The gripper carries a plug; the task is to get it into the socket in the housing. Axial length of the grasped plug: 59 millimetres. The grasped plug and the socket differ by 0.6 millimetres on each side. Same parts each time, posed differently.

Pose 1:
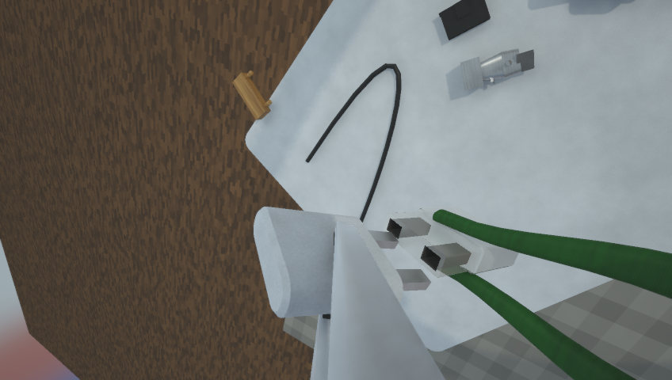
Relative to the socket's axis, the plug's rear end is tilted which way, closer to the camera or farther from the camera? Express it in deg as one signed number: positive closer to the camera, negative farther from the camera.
3
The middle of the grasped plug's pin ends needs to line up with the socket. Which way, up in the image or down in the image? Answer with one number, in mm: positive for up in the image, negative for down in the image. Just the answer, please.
6.2
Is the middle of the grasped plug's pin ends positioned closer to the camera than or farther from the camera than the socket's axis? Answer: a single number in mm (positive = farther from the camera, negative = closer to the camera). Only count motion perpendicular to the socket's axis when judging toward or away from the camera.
2.0
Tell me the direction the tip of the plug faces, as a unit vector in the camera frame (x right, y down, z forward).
[0.85, 0.14, 0.51]

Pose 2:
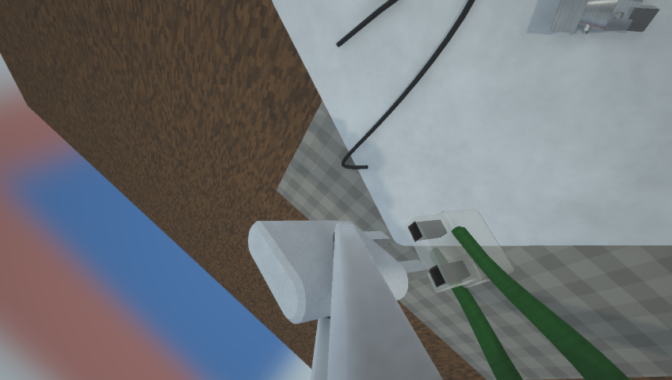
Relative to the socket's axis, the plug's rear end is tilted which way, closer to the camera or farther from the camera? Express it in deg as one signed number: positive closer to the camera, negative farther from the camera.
7
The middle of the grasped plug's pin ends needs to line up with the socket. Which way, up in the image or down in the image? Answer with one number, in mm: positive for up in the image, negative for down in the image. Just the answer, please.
-1.8
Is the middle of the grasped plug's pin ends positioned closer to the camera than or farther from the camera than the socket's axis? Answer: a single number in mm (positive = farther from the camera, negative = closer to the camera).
-5.4
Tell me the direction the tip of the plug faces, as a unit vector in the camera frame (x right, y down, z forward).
[0.80, 0.06, 0.59]

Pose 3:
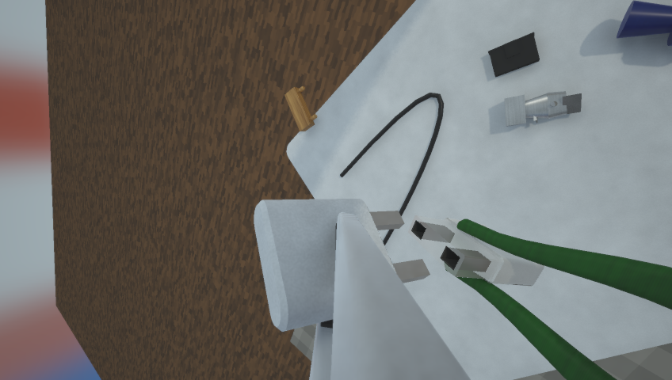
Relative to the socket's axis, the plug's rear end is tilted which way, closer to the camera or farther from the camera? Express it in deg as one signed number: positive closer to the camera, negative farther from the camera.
5
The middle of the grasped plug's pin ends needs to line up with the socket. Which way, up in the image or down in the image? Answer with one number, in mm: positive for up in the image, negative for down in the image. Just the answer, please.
1.2
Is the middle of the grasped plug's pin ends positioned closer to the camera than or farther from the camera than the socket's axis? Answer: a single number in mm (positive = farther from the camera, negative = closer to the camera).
-2.5
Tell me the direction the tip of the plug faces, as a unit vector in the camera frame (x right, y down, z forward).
[0.87, 0.00, 0.50]

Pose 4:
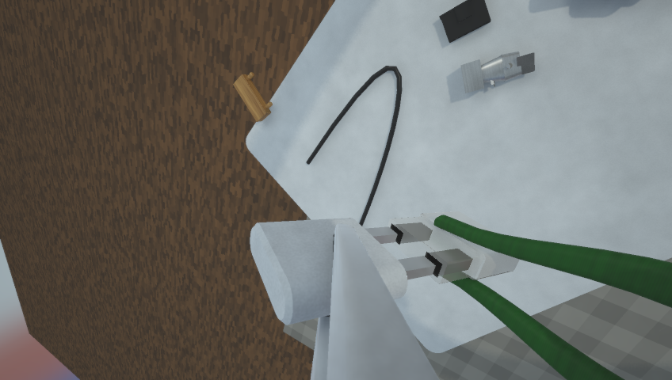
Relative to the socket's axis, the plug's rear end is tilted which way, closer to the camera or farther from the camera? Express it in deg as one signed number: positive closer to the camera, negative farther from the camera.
0
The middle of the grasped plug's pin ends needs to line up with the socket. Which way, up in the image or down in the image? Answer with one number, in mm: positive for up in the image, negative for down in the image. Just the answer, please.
0.0
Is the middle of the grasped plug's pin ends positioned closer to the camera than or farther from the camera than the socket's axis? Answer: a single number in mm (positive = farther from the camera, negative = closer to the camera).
0.0
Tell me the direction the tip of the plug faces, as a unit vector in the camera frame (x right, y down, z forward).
[0.87, 0.00, 0.50]
